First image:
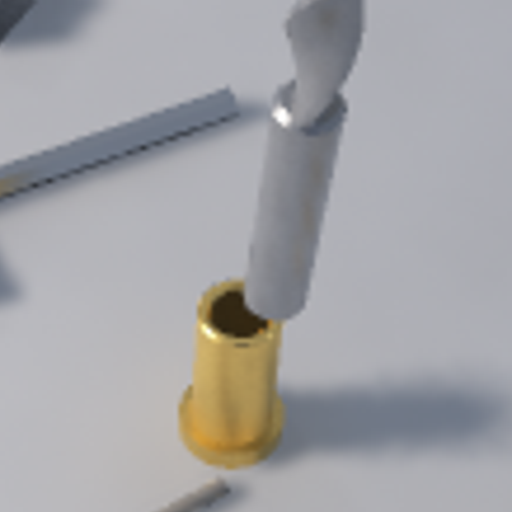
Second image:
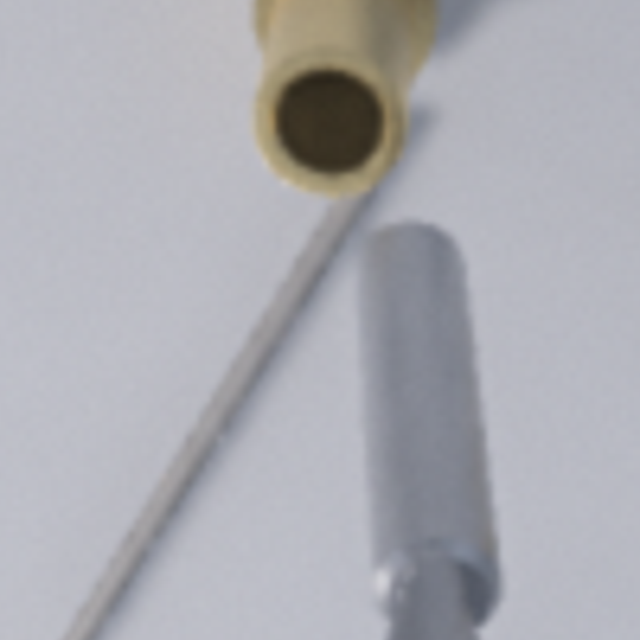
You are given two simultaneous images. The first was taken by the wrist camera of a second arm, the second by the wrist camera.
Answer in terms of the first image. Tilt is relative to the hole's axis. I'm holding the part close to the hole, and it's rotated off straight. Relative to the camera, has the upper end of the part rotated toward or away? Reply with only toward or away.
toward
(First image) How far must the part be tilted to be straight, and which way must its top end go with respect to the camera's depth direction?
7 degrees, top end away from the camera
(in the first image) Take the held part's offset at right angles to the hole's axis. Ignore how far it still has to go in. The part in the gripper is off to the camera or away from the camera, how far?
To the camera, 9 mm.
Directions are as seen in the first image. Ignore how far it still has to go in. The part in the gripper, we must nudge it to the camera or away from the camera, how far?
Away from the camera, 9 mm.
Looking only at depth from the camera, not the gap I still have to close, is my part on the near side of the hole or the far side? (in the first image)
It's on the near side.
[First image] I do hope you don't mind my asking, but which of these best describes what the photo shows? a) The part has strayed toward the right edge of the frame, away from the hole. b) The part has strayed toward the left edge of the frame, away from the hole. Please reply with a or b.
a
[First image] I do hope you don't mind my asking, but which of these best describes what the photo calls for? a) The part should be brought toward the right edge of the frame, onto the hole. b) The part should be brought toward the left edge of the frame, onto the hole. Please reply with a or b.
b
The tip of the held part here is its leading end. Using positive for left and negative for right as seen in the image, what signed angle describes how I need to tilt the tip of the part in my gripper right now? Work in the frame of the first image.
-2°
